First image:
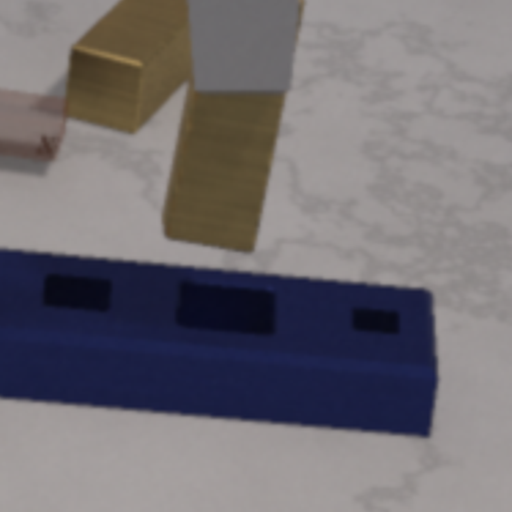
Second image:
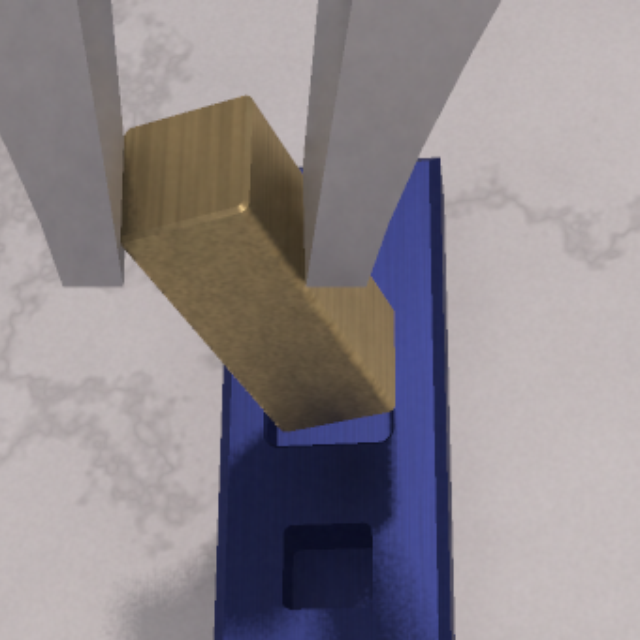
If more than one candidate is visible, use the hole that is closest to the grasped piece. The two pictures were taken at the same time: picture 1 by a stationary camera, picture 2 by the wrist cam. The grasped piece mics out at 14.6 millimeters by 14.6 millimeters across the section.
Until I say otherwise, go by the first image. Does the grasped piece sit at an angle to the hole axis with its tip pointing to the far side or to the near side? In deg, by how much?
16° to the near side

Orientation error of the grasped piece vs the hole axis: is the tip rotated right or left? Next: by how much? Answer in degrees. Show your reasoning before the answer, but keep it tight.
Tip at (206, 237)
20 mm back along its center line: (231, 116)
If it were straight, that would be at (220, 125)
The difference has a component of 9.6 px right
At about 6.32 px/mm, that's 9.6 / 6.32 = 1.5 mm
Its rear end leans asin(1.5 / 20) = 4° that way, so its tip points left
=> 4° left

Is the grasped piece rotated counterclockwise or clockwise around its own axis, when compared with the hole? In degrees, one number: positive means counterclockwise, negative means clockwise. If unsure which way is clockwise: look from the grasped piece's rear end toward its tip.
1

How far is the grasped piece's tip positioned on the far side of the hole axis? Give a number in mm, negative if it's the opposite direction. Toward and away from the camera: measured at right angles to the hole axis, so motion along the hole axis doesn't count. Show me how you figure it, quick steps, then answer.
The first image: tip at (206, 237), hole at (227, 306)
The second image: tip at (338, 371), hole at (328, 386)
Let g be the gap along the axis, d the offset away from the first image's camera, and s the offset to the right in the first image
s ≈ -4.6 mm
In the first image it looks 10.7 mm out along the axis: 0.87 g + 0.48 d = 10.7
In the second image it looks 1.6 mm across the axis (right is positive): -0.96 d + 0.28 s = 1.6
Solving: g = 14.0 mm, d = -3.0 mm
=> -3.0

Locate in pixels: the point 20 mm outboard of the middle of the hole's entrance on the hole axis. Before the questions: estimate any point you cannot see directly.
(240, 197)

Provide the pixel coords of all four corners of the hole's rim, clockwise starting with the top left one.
(180, 278), (275, 288), (275, 335), (177, 326)

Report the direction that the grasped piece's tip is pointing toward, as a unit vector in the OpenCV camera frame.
[-0.21, 0.97, 0.12]

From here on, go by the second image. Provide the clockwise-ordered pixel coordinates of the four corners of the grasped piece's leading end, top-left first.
(286, 334), (391, 311), (393, 410), (284, 431)

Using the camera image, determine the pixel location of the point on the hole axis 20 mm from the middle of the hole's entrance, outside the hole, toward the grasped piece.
(308, 312)

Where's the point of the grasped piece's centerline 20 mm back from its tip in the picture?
(270, 282)

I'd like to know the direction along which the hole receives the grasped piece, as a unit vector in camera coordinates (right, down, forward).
[0.18, 0.40, 0.90]

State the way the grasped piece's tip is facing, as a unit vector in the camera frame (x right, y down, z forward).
[0.43, 0.45, 0.78]

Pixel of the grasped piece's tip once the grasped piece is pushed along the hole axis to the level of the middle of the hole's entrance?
(350, 419)

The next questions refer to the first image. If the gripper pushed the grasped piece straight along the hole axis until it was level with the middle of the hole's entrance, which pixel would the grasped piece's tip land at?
(197, 312)
